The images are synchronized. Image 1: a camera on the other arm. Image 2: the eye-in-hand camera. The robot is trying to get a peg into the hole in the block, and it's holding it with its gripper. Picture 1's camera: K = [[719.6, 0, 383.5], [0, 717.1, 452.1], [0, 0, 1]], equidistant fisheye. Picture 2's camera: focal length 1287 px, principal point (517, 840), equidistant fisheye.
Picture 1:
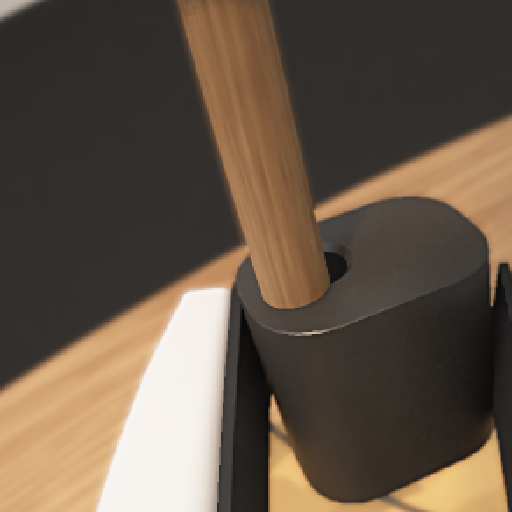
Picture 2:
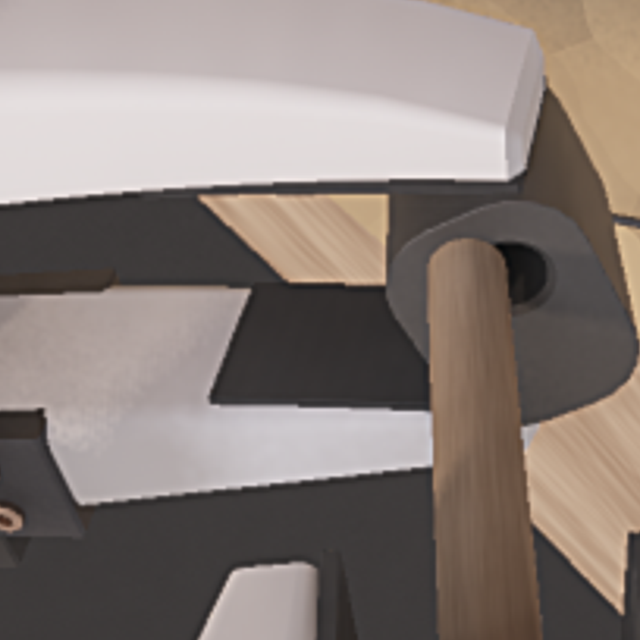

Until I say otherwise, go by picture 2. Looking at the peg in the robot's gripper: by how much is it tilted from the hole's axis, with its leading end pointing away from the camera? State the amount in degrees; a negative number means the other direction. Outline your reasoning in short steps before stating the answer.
Leading end at (466, 270)
30 mm back along its center line: (483, 526)
If it were straight, that would be at (483, 526)
The difference has a component of 0.0 px farther from the camera
At about 10.31 px/mm, that's 0.0 / 10.31 = 0.0 mm
Its back end leans asin(0.0 / 30) = 0° that way
Final answer: 0
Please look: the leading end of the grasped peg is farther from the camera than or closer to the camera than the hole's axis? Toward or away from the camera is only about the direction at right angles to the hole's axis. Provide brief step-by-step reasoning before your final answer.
Picture 2: leading end at (466, 270), hole at (508, 279)
Picture 1: leading end at (295, 286), hole at (312, 265)
Let g be the gap along the axis, d the offset away from picture 2's camera, and s the offset to the right in picture 2
s ≈ -3.4 mm
In picture 2 it looks -1.2 mm out along the axis: 0.58 g + 0.82 d + 0.02 s = -1.2
In picture 1 it looks -1.6 mm out along the axis: 0.83 g - 0.09 d + 0.55 s = -1.6
Solving: g = 0.2 mm, d = -1.5 mm
Final answer: Closer
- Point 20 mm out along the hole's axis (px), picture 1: (266, 72)
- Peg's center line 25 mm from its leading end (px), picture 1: (230, 30)
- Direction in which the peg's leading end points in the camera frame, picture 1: [0.13, 0.64, 0.76]
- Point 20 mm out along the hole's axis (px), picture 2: (524, 436)
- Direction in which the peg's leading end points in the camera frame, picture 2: [-0.06, -0.87, 0.50]
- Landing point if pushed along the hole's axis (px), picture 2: (466, 269)
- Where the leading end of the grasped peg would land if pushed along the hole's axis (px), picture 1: (296, 288)
